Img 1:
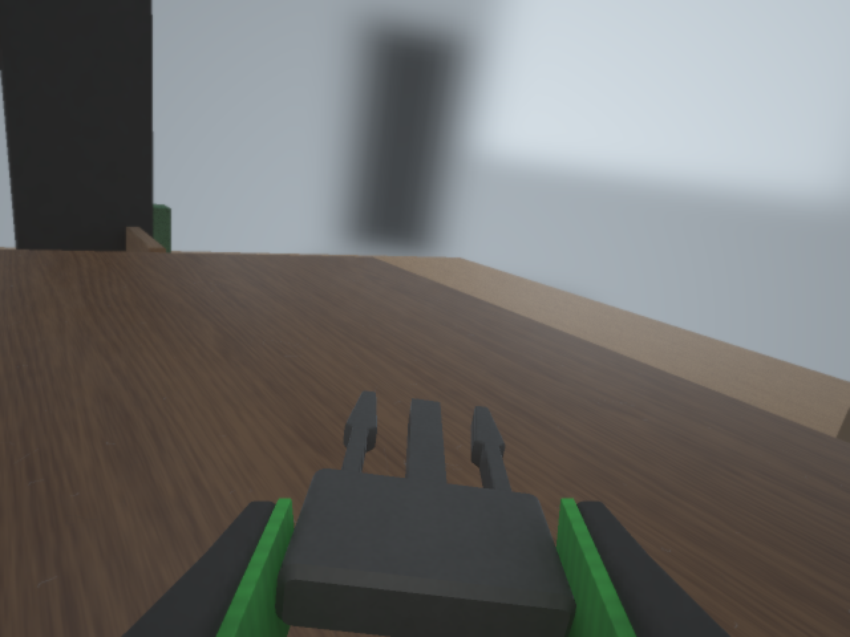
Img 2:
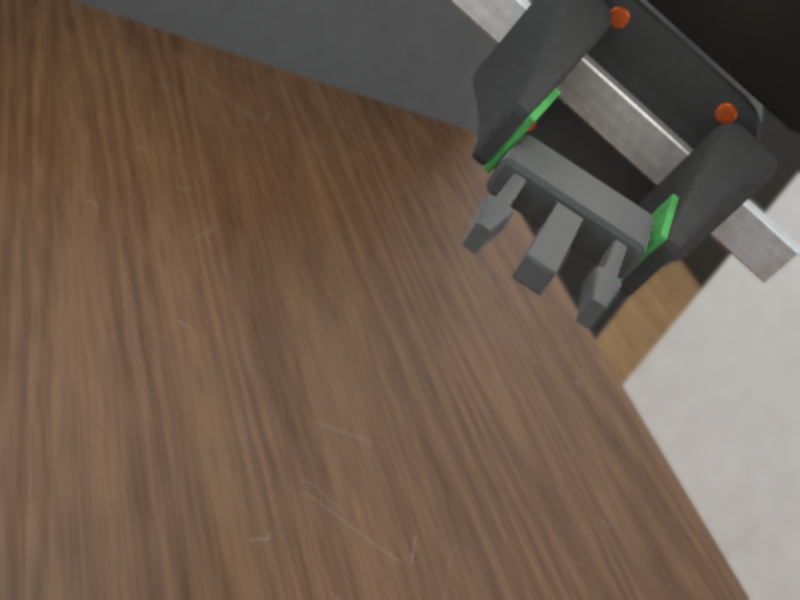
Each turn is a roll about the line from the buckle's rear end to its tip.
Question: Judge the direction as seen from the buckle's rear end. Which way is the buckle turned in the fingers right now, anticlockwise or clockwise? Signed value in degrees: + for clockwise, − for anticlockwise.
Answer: 9

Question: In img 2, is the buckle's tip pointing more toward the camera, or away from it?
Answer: toward

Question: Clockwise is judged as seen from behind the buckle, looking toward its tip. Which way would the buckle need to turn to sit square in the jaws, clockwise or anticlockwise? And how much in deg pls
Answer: 9° anticlockwise

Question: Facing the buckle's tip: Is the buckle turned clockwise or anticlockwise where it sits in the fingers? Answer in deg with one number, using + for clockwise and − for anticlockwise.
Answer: -9
